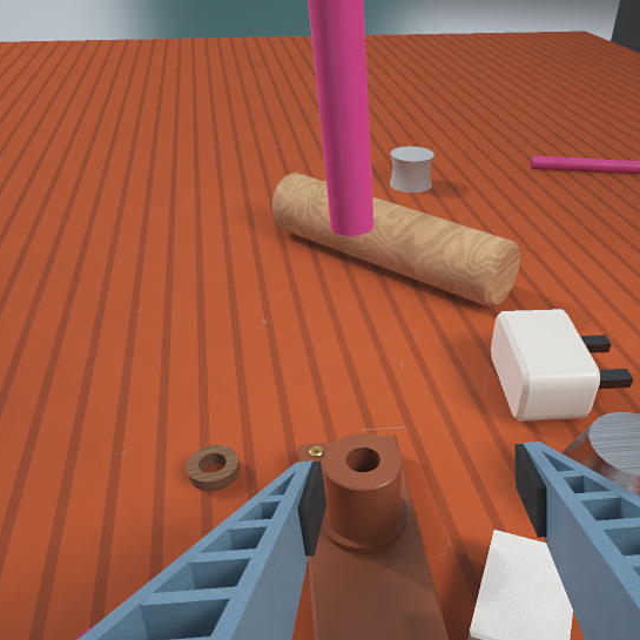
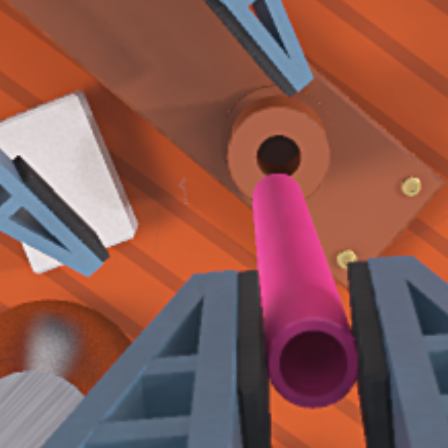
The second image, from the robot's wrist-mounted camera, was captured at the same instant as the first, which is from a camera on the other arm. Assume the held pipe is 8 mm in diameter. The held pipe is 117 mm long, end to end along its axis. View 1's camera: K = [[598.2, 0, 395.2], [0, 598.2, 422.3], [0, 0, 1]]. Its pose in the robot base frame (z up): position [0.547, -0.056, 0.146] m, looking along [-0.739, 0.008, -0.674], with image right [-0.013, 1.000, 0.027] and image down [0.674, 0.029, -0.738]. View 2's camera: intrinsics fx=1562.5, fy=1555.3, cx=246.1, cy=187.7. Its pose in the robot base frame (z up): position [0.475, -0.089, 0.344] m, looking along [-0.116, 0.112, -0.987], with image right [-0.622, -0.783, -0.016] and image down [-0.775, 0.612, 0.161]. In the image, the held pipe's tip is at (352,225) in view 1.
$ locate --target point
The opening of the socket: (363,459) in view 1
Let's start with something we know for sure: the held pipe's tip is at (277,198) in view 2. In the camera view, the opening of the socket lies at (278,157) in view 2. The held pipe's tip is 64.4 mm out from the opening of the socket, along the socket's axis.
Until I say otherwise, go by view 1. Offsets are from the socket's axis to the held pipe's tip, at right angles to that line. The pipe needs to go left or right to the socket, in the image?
Right
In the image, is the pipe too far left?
Yes
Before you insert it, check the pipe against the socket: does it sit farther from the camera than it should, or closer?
Closer
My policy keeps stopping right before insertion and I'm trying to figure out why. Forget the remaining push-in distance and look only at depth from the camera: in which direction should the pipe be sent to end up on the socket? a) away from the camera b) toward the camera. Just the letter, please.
a
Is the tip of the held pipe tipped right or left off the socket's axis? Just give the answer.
right
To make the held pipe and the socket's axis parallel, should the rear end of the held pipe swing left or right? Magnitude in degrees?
right, 2.8°
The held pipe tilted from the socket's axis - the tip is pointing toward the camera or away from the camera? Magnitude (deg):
away, 1.1°
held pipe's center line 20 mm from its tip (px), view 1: (343,108)
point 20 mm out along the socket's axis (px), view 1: (362,401)
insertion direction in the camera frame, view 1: [-0.03, 0.74, 0.67]
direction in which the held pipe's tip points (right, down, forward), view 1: [0.02, 0.72, 0.69]
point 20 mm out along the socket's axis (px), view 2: (279,172)
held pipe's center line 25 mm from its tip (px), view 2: (281,219)
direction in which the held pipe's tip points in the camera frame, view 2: [-0.01, -0.11, 0.99]
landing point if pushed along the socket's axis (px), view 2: (276,144)
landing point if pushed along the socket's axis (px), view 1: (357,466)
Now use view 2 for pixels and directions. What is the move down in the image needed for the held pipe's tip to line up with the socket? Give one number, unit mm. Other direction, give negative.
2.6
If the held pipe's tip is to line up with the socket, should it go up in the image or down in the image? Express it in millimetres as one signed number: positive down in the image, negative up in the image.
2.6
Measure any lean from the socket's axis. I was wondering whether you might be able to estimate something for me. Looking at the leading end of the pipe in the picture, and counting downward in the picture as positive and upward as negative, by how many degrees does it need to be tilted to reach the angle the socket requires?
-2.7°
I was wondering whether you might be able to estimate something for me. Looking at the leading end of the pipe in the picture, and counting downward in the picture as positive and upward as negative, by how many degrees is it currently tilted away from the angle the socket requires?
+2.7°
